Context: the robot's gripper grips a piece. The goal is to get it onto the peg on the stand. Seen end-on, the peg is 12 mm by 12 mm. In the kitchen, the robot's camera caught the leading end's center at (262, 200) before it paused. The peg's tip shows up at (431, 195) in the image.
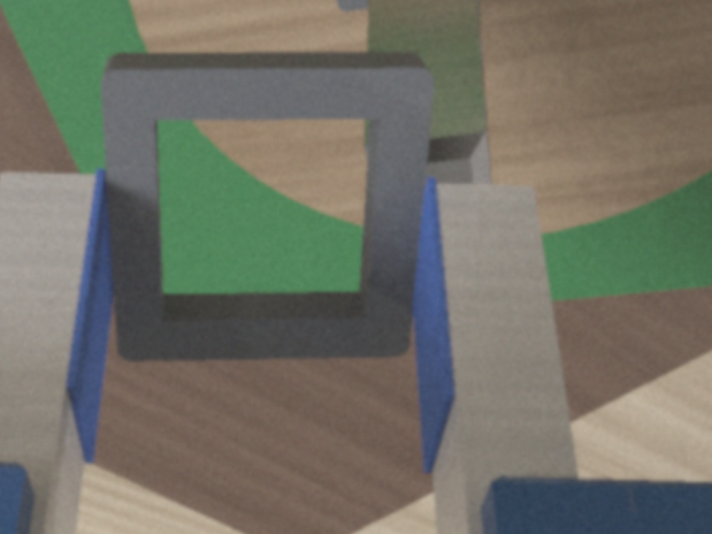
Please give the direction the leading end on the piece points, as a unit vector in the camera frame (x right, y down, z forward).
[-0.05, -0.50, 0.86]
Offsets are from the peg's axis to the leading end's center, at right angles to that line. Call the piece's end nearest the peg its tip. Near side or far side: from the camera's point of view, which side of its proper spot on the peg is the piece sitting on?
Near side
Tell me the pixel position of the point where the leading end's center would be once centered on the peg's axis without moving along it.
(432, 253)
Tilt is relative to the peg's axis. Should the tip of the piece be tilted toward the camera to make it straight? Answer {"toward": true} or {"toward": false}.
{"toward": true}
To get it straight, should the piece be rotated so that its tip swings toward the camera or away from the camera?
Toward the camera
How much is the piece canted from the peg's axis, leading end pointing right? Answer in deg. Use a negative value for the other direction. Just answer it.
-8
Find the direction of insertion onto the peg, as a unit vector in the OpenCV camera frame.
[0.08, -0.78, 0.62]
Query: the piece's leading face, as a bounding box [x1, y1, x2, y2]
[104, 50, 423, 333]
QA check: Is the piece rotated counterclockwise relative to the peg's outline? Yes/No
No
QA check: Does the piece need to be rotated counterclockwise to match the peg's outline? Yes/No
Yes
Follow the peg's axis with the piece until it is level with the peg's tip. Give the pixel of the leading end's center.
(269, 143)
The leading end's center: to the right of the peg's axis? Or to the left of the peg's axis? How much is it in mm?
16.4 mm left
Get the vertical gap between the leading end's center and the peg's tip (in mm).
8.2
